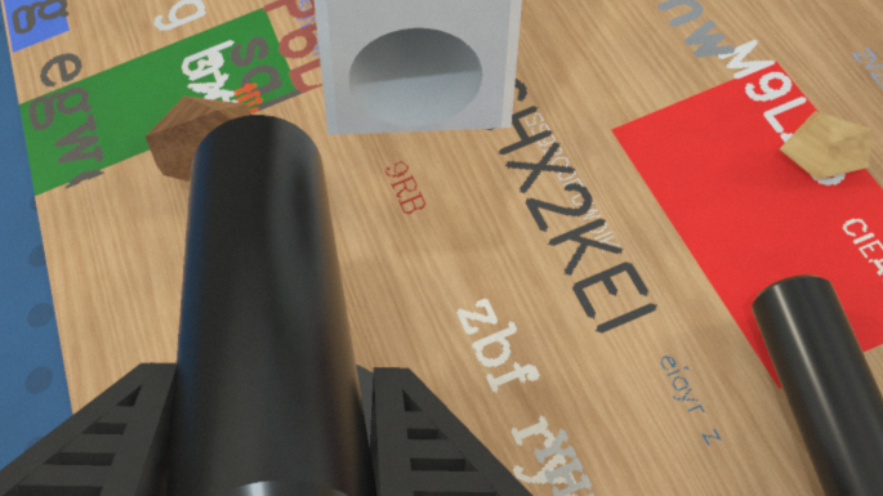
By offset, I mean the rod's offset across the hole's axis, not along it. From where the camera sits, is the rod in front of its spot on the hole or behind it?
behind
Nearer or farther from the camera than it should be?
farther
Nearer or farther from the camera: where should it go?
nearer
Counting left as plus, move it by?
-27.9 mm
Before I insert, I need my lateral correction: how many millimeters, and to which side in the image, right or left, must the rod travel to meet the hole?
27.9 mm, right
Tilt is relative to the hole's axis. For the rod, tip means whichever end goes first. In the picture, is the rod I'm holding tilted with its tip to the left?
Yes
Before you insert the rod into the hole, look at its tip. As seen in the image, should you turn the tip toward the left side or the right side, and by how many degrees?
The right side, 5 degrees
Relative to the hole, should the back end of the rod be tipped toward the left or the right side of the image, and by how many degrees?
Toward the left side, 5 degrees
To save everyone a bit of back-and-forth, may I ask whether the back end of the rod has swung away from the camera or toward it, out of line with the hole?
Toward
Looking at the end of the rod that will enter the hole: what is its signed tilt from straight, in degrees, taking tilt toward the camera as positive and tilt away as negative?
-20°
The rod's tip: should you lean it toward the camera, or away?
toward
